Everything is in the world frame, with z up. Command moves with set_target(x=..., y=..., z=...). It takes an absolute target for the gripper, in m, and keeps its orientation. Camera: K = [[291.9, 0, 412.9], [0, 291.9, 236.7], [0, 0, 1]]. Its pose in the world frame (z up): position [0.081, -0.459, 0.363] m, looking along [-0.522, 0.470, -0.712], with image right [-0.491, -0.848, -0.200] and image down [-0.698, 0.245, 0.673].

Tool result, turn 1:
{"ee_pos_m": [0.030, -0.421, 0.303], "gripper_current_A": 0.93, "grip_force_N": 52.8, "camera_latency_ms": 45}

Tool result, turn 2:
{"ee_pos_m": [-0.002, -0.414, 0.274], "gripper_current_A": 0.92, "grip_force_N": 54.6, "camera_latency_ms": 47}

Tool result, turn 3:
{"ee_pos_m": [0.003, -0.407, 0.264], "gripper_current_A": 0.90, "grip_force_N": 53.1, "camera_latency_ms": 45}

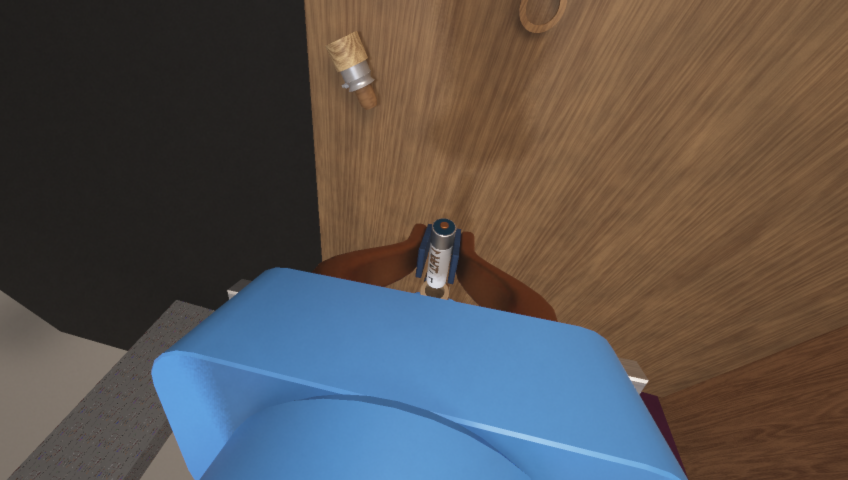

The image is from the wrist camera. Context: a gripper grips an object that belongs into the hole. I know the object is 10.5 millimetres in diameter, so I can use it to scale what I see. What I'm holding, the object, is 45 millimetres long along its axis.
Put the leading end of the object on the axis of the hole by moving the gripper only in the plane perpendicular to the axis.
set_target(x=0.003, y=-0.407, z=0.265)

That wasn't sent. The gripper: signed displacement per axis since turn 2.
[0.005, 0.007, -0.010]
